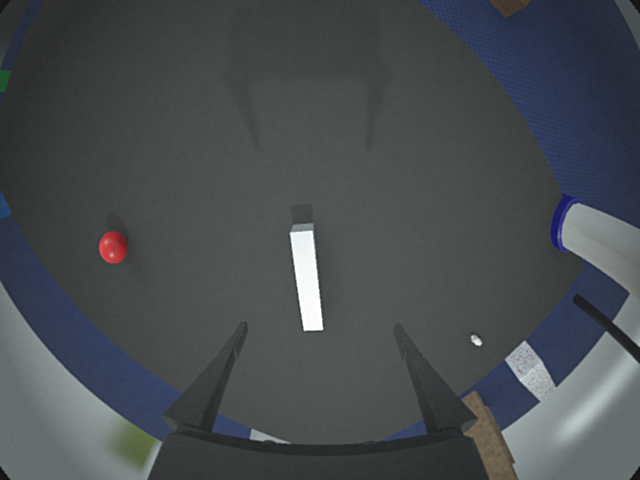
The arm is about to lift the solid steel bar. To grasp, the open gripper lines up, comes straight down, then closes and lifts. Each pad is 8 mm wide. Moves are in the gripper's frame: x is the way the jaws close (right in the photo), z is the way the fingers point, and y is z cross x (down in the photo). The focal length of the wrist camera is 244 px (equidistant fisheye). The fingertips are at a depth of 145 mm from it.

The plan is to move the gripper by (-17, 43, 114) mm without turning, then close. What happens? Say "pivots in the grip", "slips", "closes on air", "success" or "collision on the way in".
success
